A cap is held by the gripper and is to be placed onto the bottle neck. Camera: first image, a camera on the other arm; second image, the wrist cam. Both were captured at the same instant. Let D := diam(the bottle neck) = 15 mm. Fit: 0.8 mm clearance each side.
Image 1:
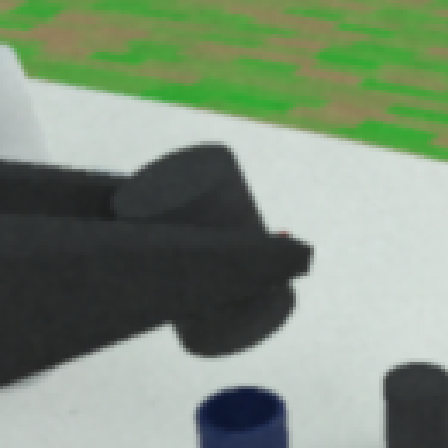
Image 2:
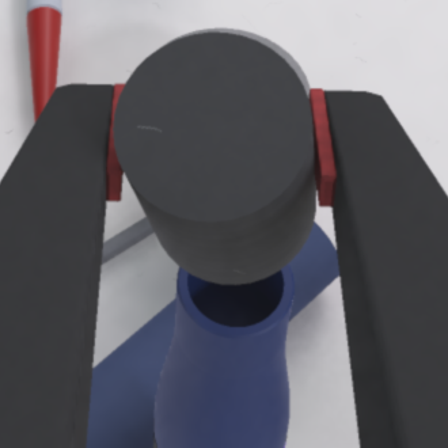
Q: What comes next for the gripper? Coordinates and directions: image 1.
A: Tilt the cap's upper end 17° right and 3° away from the camera, pivoting on its lower end. Move the cap 1.2 mm left and 2.2 mm toward the camera. Then push it straight on.
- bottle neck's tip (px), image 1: (240, 409)
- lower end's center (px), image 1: (238, 319)
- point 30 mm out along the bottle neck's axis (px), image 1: (222, 243)
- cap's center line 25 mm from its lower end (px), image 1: (176, 188)
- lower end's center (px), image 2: (232, 200)
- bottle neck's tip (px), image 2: (235, 281)
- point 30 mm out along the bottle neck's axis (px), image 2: (250, 147)
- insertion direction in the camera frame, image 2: [-0.02, 0.68, 0.73]
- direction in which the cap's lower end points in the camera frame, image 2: [0.12, 0.46, 0.88]
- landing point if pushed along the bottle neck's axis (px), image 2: (226, 265)
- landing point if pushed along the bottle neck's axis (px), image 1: (247, 401)
